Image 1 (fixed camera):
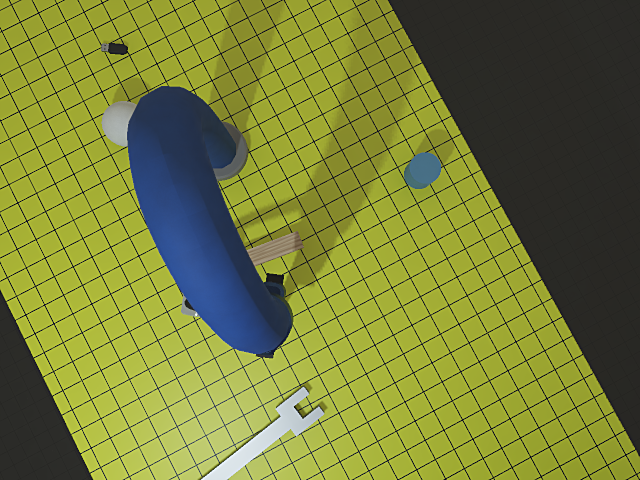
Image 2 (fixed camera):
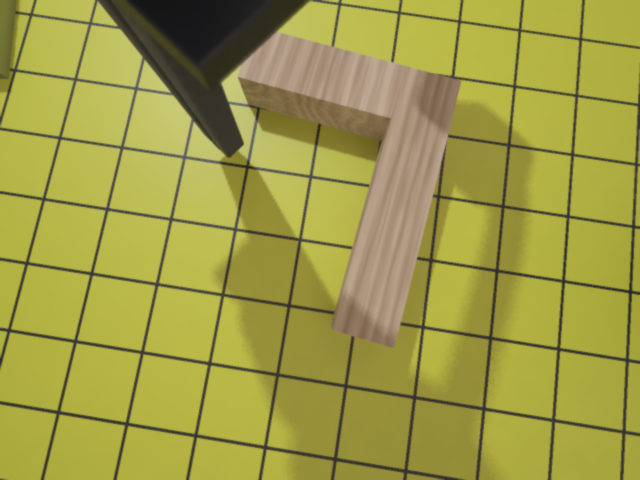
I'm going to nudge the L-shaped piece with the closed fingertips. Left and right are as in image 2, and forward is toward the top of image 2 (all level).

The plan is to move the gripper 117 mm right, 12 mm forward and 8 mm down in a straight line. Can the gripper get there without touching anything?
No.
